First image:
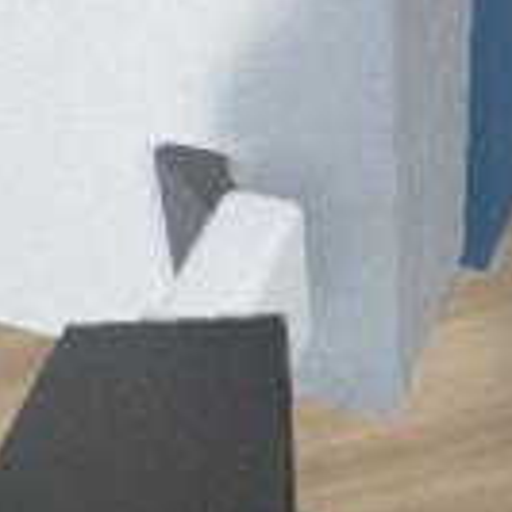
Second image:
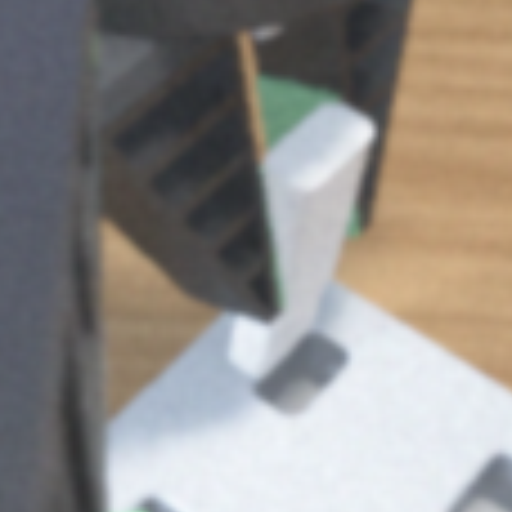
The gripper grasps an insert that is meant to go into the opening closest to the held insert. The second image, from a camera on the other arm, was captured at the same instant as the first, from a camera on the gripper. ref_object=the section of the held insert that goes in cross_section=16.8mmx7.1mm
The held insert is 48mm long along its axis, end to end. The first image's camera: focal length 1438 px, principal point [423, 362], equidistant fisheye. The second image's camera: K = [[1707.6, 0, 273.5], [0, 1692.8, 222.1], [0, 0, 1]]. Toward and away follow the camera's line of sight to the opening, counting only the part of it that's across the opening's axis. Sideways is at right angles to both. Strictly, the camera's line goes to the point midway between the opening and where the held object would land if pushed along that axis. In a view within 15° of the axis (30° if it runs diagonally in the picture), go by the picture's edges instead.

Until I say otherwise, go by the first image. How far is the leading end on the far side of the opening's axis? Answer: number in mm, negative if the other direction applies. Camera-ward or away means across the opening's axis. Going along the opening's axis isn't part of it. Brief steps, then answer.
The first image: leading end at [270, 262], opening at [207, 233]
The second image: leading end at [271, 341], opening at [304, 370]
Let g be the gap along the axis, d the offset away from the first image's camera, and s the offset to the right in the first image
s ≈ 6.1 mm
In the first image it looks -0.4 mm out along the axis: 0.77 g + 0.63 d - 0.02 s = -0.4
In the second image it looks -6.7 mm across the axis (right is positive): 0.73 d - 0.68 s = -6.7
Solving: g = 2.5 mm, d = -3.5 mm
=> -3.5
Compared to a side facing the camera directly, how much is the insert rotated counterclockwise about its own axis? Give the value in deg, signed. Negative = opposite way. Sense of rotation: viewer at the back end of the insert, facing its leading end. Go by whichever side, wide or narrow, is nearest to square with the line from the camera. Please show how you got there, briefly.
Across its leading end, its midline runs from [234, 255] to [306, 270]
Square to the camera, that would run from [235, 245] to [304, 280]
So it's rolled about 23° counterclockwise
=> 23
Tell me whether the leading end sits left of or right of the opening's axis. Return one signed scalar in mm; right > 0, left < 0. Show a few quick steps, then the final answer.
Leading end at [270, 262], opening at [207, 233]
Gap along the axis ≈ 2.5 mm
Pushed straight in, it lands at [280, 243]
Its miss has a component of 68.4 px right
Scale that way ≈ 11.26 px/mm
Offset = 68.4 / 11.26 = 6.1 mm
=> 6.1
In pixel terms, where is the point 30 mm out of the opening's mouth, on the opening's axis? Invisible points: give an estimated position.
[63, 495]
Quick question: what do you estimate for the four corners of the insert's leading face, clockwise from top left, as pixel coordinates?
[225, 188], [301, 203], [311, 331], [242, 316]
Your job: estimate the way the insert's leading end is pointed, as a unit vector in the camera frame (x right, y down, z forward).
[0.28, -0.73, 0.62]
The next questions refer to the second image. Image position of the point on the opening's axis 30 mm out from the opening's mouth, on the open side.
[335, 255]
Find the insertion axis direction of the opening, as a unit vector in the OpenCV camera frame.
[-0.15, 0.67, 0.73]
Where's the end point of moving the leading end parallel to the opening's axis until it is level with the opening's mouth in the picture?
[268, 350]
